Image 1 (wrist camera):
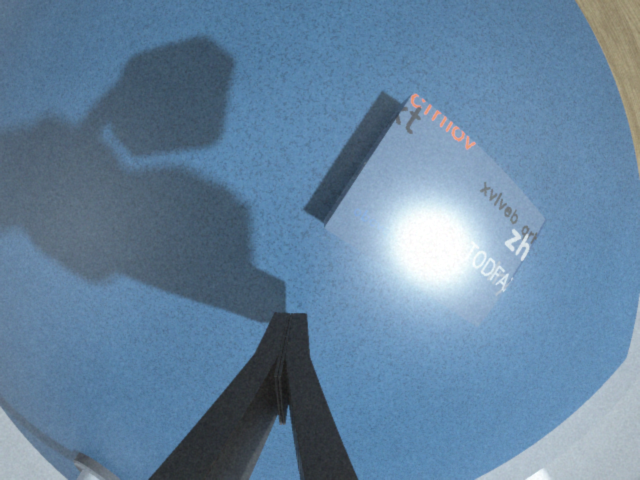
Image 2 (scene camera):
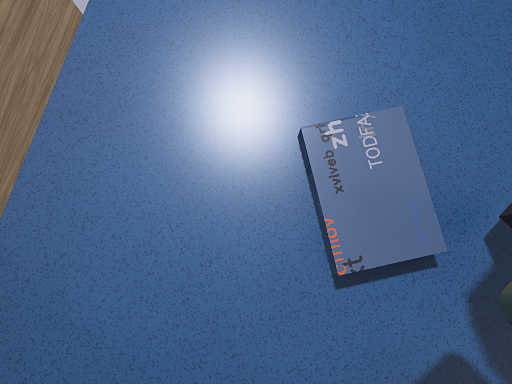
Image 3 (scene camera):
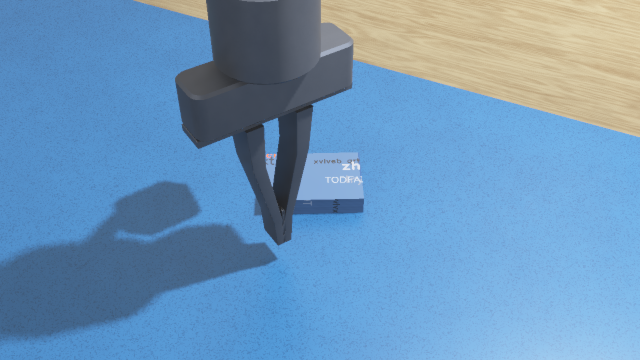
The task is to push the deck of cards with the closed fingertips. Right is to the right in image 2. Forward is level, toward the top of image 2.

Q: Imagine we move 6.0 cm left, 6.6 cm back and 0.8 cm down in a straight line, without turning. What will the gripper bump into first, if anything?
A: Nothing
